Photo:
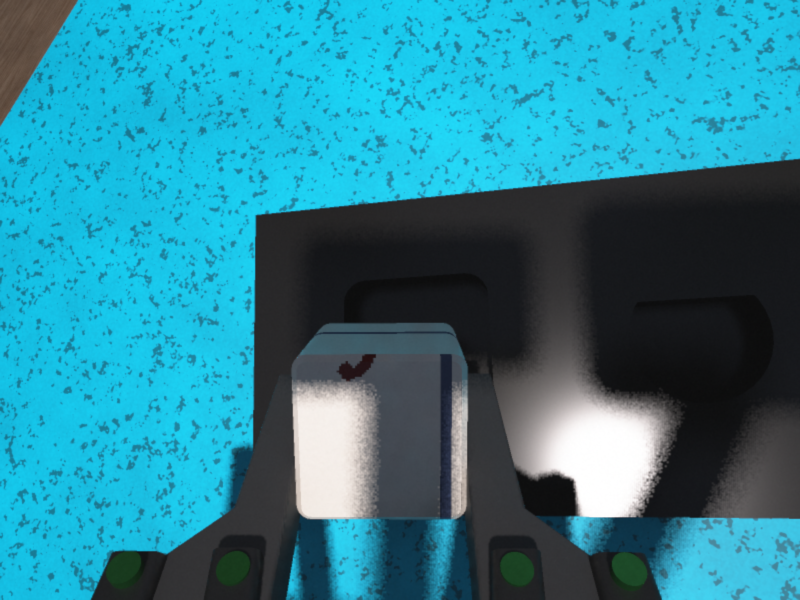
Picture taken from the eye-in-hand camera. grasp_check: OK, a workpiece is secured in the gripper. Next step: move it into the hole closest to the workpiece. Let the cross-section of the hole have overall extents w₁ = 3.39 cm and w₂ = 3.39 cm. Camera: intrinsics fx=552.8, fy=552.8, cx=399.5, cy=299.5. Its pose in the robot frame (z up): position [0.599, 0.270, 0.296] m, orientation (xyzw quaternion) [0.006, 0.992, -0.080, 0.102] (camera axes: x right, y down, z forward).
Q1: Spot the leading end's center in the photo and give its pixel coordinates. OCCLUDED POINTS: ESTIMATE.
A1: [387, 387]
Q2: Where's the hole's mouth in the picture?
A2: [415, 349]
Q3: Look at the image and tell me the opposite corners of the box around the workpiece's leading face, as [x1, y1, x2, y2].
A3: [323, 326, 449, 446]
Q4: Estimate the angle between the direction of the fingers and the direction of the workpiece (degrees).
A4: 30°
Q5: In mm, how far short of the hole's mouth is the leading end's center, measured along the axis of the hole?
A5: Can't tell exactly from nearly end-on: about 0 to 12 mm. A look from the side would settle it.
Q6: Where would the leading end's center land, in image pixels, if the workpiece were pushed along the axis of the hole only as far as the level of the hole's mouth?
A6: [394, 388]
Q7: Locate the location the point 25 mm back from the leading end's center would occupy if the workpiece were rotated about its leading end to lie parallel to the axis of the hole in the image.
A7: [354, 387]
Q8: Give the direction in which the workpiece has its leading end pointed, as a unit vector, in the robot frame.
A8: [0.18, -0.30, -0.94]
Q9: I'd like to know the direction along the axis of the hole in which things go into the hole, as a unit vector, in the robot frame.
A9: [0.00, 0.00, -1.00]
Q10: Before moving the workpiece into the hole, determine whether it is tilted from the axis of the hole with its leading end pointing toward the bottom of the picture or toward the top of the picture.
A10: up
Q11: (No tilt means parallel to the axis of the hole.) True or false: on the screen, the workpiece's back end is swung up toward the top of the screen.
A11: False
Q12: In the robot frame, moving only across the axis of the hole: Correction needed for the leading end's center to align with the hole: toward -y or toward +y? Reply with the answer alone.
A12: -y
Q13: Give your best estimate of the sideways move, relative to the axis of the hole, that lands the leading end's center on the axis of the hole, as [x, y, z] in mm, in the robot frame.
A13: [-4.9, -8.6, 0.0]
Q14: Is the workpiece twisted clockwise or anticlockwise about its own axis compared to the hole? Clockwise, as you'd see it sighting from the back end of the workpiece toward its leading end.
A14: clockwise
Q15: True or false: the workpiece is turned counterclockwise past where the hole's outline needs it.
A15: False
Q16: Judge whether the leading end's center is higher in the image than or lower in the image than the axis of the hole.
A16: lower
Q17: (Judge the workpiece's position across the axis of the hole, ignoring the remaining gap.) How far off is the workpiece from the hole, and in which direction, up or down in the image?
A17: 9 mm down
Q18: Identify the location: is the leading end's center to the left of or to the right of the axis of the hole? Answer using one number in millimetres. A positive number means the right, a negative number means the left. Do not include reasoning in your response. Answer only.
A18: -5
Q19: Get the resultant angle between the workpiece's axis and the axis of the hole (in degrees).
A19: 20°
